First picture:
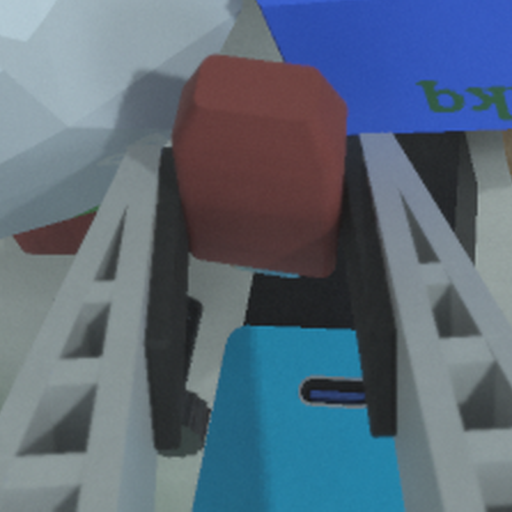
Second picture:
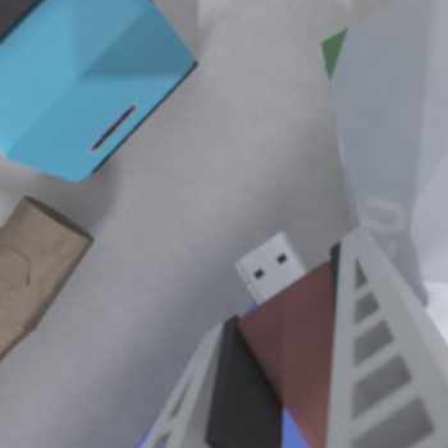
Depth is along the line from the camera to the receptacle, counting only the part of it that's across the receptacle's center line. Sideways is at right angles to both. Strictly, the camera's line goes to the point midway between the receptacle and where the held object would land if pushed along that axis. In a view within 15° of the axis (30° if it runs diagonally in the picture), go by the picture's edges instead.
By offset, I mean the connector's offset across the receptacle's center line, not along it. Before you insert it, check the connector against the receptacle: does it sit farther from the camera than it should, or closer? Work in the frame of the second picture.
Farther
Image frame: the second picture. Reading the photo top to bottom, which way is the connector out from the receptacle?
Toward the top
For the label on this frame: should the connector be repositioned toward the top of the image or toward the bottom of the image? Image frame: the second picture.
Bottom
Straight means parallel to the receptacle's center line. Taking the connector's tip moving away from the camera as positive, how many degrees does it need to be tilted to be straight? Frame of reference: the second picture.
-5°
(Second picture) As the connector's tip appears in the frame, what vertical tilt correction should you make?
Tip tilted down
